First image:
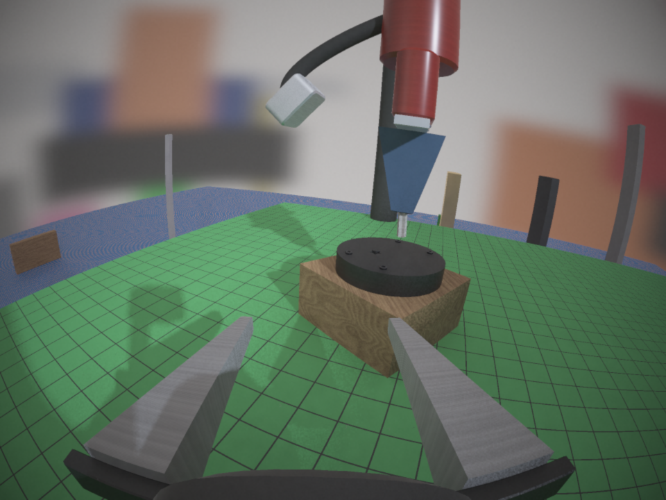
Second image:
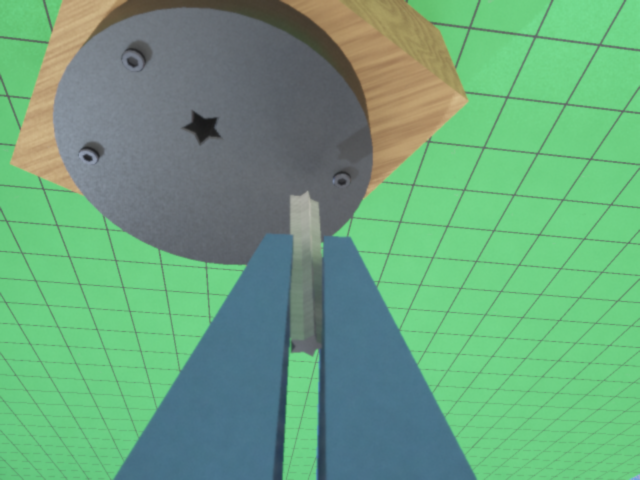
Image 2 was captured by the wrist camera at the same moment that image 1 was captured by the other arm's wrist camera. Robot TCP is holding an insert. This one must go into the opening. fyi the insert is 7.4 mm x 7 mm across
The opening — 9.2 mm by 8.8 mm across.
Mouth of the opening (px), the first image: (375, 252)
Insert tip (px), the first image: (401, 236)
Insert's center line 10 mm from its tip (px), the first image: (402, 223)
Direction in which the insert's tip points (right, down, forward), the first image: [-0.01, 0.96, 0.28]
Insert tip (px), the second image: (303, 202)
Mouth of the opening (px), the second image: (203, 128)
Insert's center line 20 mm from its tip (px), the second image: (304, 259)
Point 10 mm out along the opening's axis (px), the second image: (195, 154)
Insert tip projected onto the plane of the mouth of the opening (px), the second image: (303, 183)
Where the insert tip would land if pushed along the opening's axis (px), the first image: (399, 245)
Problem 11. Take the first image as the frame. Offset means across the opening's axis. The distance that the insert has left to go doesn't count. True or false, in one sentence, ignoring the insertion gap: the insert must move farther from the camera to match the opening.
False, it must not move farther from the camera.
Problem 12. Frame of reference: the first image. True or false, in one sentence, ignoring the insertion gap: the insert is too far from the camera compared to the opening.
True, it is too far from the camera.
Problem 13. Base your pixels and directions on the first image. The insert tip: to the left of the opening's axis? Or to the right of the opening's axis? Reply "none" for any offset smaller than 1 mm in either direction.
Right
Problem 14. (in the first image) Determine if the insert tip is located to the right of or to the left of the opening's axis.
Right
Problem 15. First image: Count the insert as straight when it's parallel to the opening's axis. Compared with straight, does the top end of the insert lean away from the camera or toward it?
away
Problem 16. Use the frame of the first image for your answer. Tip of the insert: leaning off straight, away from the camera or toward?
Toward
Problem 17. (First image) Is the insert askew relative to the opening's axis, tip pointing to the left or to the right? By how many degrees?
Right, 4 degrees
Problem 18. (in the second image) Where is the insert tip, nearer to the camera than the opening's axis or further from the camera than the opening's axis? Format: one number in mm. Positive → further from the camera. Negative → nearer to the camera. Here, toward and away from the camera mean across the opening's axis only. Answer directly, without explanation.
11.8
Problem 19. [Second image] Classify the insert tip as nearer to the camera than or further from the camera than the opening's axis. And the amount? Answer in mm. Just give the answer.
Further, 11.8 mm
